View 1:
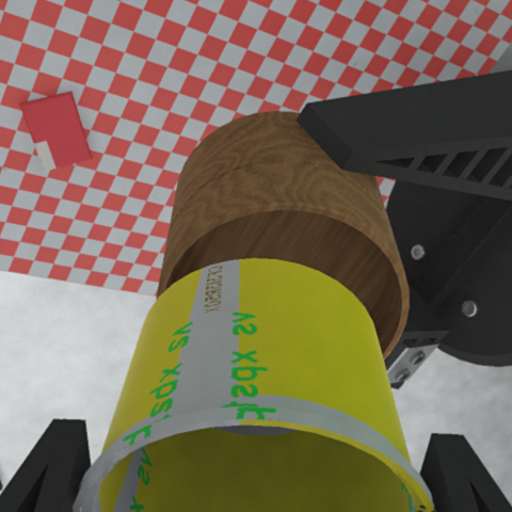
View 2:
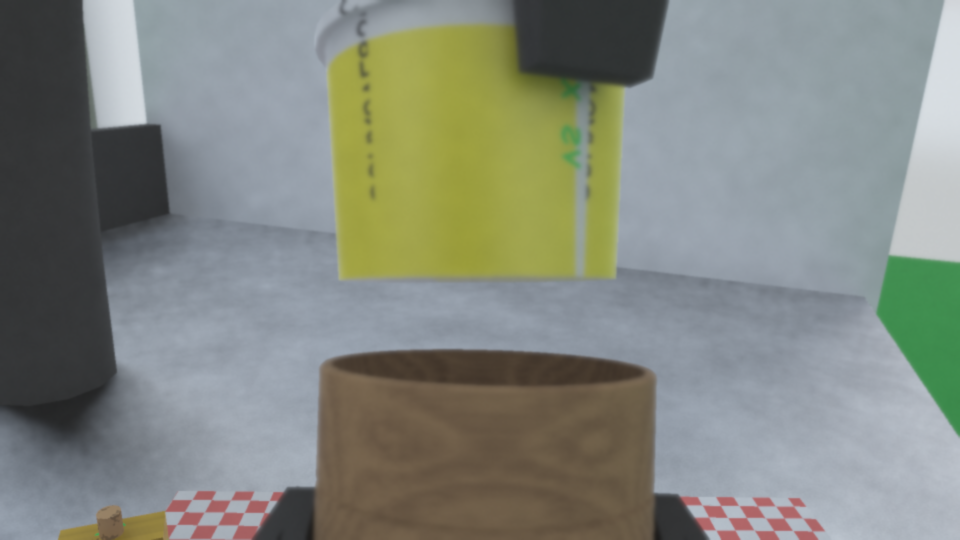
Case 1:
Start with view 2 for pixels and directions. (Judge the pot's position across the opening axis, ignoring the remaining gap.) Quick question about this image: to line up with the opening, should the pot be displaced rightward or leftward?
It should be displaced rightward.
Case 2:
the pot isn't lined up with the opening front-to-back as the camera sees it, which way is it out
back, away from the camera
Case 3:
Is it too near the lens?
No
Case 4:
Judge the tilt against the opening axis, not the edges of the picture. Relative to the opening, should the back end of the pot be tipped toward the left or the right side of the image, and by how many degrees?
Toward the right side, 2.0 degrees
